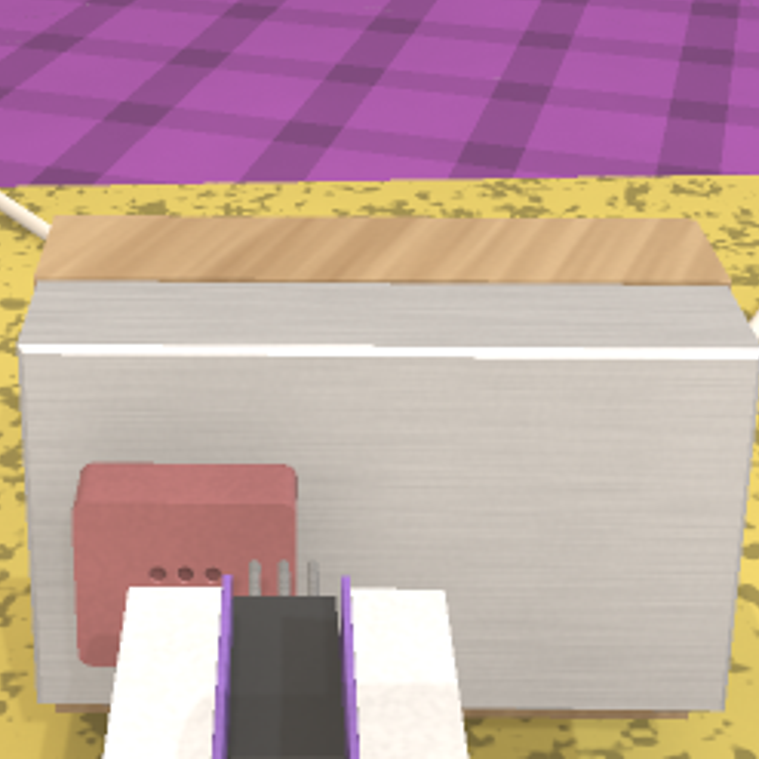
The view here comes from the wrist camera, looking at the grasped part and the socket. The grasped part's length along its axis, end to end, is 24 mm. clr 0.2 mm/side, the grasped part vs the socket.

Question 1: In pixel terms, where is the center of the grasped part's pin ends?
(283, 577)
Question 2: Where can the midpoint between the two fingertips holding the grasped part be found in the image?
(286, 631)
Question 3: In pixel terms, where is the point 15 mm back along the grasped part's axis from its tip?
(285, 699)
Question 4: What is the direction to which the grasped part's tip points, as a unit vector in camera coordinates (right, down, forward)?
[0.00, -0.31, 0.95]
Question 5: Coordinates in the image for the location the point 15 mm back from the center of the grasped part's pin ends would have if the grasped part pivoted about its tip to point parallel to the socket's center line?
(282, 699)
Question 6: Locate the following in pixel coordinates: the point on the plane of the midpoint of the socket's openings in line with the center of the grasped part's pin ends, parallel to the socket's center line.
(283, 537)
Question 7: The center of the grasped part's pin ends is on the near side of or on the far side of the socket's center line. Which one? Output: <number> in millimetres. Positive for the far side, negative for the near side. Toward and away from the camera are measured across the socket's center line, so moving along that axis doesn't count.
-6.0
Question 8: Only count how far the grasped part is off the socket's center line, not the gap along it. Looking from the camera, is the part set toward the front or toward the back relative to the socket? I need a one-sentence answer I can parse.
It is set toward the front.
